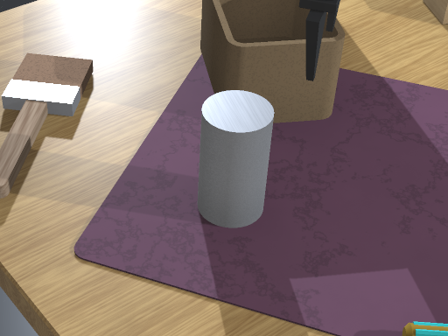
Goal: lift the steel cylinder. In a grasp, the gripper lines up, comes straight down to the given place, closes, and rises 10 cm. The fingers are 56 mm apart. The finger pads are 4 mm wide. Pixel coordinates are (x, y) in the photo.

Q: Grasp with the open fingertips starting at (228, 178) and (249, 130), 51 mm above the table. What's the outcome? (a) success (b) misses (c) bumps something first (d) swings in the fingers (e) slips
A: a
